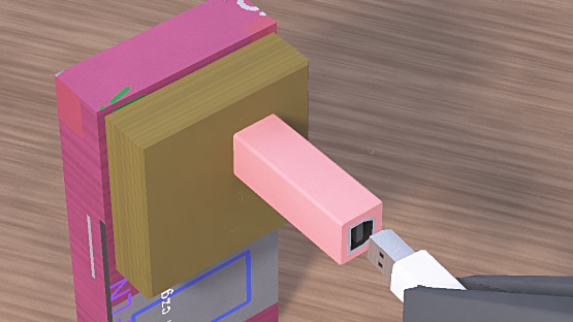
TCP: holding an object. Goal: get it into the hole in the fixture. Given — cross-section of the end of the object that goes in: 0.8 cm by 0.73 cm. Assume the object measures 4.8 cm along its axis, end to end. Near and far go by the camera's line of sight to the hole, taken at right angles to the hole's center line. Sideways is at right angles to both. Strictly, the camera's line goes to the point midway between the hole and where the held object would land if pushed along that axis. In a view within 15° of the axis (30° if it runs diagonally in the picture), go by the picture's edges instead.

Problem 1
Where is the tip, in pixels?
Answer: (378, 241)
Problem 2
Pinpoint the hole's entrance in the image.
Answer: (361, 233)
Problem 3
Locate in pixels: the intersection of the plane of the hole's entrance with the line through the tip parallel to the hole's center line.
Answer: (349, 217)
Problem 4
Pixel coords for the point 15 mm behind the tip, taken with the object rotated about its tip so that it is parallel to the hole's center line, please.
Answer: (417, 273)
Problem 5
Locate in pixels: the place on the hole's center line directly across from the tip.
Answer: (390, 257)
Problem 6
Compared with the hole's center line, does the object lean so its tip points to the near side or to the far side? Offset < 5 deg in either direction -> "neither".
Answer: neither
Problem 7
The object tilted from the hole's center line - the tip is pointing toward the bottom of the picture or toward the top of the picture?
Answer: up
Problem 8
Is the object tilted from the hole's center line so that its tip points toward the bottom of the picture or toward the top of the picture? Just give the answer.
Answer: up
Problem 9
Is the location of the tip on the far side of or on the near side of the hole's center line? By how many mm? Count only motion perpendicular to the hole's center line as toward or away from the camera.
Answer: near side, 10 mm
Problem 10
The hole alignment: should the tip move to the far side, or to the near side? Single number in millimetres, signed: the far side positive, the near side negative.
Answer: 10
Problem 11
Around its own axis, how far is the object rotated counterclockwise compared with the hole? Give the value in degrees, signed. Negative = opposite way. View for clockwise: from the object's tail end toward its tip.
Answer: -2
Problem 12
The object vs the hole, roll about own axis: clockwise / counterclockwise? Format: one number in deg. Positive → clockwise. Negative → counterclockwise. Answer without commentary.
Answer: 2
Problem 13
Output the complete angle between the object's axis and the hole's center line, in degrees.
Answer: 4 deg
